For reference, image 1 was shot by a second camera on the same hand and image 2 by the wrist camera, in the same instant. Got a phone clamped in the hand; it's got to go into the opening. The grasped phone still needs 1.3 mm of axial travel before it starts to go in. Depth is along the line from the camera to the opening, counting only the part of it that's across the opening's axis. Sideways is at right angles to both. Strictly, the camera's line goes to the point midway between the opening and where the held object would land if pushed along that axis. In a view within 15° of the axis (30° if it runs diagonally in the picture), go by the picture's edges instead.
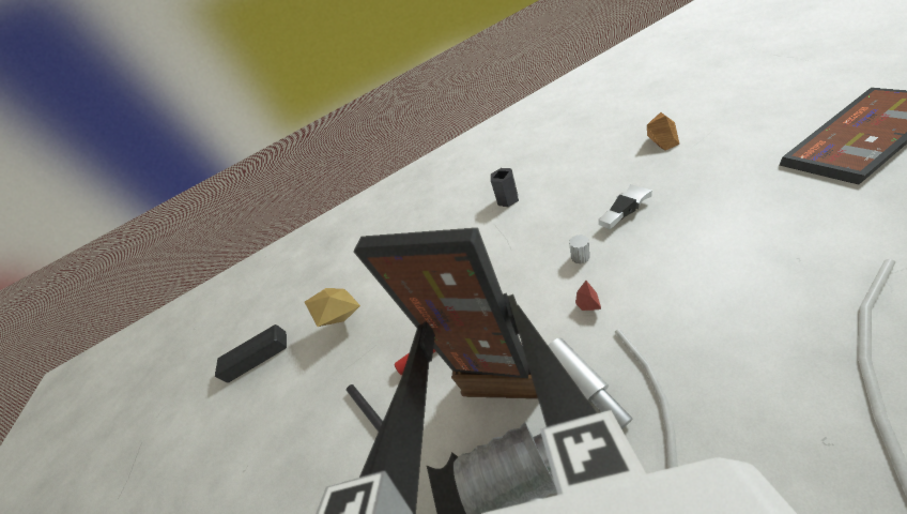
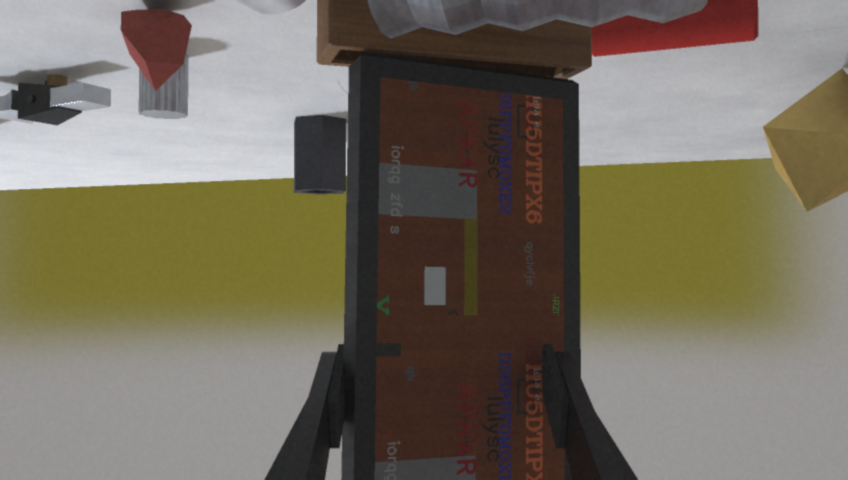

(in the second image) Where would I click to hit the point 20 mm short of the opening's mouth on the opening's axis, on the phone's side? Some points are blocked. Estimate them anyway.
[455, 159]
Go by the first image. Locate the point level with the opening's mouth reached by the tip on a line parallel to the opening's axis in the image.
[490, 369]
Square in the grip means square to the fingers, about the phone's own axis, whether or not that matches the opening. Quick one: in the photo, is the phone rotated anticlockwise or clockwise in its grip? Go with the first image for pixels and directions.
It's rotated clockwise in its grip.
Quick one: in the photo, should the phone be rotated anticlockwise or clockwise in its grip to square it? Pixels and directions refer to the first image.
It should be rotated anticlockwise in its grip.
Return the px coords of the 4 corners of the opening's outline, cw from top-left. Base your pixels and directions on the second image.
[342, 50], [573, 69], [553, 79], [333, 62]
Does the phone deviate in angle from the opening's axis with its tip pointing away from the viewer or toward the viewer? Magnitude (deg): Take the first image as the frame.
away, 2.7 degrees
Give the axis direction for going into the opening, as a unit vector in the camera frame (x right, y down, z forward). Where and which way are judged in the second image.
[0.00, -1.00, 0.04]
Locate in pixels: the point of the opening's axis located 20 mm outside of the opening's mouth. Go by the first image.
[485, 352]
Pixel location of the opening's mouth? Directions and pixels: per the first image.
[493, 367]
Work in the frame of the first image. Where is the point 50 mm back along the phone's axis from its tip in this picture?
[467, 331]
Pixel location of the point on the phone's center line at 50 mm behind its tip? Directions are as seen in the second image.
[466, 309]
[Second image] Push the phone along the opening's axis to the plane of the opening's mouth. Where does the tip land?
[467, 64]
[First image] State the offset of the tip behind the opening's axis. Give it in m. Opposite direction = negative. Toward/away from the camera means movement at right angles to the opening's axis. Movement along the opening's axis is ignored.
0.000
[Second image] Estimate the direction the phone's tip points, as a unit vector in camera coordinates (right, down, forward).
[0.01, -1.00, 0.08]
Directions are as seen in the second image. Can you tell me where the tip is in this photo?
[467, 70]
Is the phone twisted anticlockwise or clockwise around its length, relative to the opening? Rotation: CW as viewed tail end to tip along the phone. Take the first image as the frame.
clockwise
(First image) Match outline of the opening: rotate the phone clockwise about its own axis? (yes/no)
no
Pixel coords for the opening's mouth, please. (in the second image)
[455, 65]
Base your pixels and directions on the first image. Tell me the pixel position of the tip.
[490, 368]
